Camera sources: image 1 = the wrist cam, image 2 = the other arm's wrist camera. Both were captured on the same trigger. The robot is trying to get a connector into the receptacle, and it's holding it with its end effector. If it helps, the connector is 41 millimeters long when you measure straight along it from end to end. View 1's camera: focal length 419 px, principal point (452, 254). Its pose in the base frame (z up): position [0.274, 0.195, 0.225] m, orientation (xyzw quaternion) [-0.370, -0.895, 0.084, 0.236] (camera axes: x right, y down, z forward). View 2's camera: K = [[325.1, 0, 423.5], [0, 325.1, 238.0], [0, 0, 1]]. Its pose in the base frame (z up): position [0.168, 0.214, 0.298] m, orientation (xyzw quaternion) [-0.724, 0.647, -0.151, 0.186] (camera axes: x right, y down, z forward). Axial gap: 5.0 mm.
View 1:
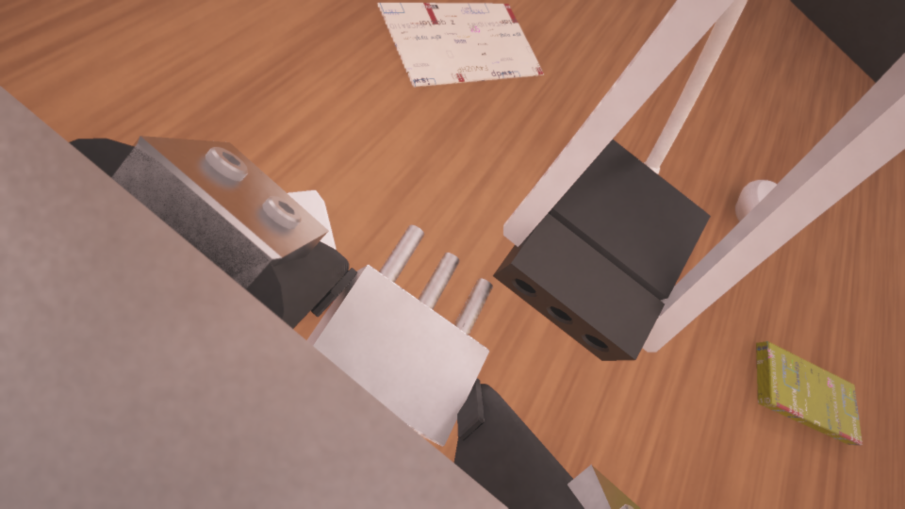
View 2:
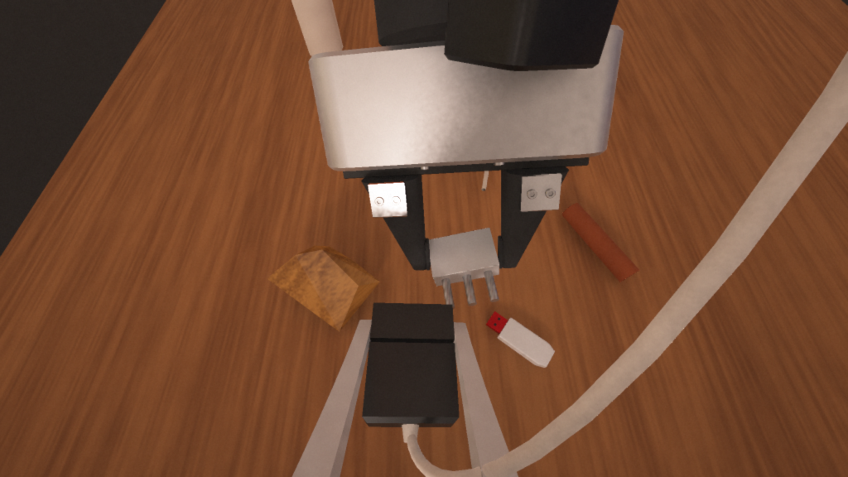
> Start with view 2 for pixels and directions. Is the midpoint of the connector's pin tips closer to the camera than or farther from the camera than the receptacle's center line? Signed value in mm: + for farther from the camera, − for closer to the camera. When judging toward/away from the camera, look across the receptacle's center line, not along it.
6

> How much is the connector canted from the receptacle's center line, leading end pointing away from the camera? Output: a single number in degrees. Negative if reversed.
6

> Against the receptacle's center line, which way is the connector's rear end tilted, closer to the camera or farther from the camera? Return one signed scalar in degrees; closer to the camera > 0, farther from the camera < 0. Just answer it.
6

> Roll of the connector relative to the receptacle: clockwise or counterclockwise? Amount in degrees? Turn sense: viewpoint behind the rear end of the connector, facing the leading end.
14° clockwise

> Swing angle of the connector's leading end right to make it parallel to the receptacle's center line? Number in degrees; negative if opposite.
-6

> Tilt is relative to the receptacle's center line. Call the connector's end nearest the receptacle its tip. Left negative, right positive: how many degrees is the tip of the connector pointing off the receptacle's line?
6°

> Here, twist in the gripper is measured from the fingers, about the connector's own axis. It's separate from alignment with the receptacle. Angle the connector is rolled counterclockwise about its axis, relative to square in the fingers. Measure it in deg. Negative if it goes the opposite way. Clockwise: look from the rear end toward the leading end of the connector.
-5

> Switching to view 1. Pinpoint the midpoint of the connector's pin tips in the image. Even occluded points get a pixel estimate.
(452, 257)

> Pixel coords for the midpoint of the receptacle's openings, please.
(559, 315)

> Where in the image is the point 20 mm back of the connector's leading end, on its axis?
(414, 322)

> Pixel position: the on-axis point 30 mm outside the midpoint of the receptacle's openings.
(498, 414)

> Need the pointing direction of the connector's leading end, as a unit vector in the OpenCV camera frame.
[0.46, -0.79, 0.41]

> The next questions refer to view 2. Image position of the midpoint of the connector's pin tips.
(472, 304)

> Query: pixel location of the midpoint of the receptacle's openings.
(412, 310)

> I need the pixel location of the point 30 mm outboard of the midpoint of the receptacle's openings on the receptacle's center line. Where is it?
(413, 261)

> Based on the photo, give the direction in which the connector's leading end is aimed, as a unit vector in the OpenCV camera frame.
[0.12, 0.85, -0.52]

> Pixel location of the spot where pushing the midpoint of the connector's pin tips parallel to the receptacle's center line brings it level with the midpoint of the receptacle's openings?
(473, 313)

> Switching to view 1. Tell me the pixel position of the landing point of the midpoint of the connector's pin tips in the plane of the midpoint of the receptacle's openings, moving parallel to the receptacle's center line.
(462, 244)

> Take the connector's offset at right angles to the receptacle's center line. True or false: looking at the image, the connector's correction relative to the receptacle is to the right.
True

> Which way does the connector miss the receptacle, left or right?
left
